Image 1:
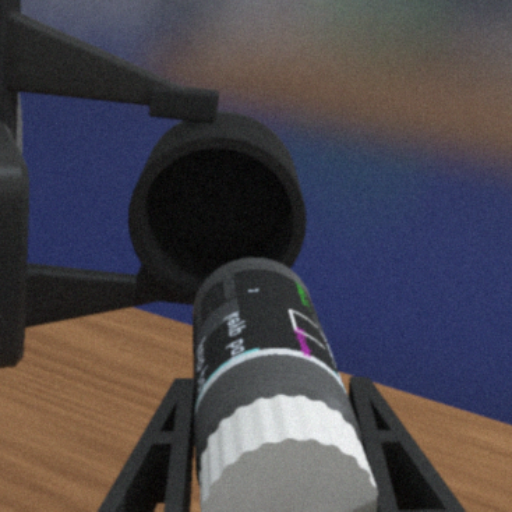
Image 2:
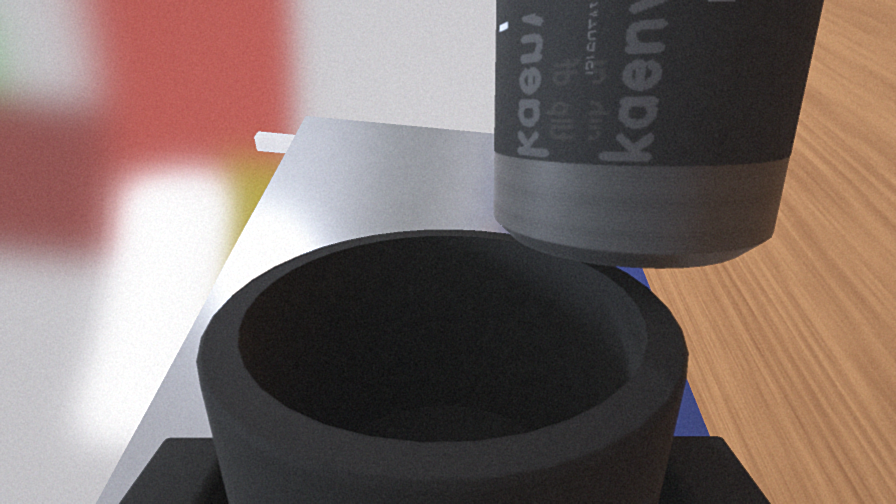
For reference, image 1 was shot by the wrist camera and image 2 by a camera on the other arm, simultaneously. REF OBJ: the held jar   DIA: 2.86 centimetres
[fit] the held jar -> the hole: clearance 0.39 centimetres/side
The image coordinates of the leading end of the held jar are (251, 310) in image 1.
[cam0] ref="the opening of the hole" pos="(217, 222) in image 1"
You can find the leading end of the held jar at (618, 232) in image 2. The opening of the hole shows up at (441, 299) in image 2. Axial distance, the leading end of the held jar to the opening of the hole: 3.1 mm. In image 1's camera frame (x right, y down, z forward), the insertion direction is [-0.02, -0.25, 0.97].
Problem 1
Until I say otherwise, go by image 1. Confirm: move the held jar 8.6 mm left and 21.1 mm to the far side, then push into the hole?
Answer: Not yet. That move goes the wrong way. Tilt the held jar's tail end 3.8 degrees left, pivoting on its leading end. Shift the held jar 8.6 mm left and 21.1 mm to the near side. Then guide it straight in.

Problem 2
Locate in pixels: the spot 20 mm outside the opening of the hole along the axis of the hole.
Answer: (214, 252)

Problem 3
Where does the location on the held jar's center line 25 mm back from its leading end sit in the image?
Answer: (261, 360)

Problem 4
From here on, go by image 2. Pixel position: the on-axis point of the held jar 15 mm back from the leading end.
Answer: (632, 93)

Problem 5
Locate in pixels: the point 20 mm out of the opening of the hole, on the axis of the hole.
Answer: (440, 76)

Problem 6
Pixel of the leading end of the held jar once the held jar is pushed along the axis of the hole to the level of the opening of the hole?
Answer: (614, 257)

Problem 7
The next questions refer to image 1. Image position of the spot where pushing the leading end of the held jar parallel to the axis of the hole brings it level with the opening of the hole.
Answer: (251, 305)

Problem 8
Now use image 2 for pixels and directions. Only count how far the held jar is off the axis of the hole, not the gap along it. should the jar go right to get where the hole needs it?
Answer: no

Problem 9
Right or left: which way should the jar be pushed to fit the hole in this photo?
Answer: It should be pushed to the left.
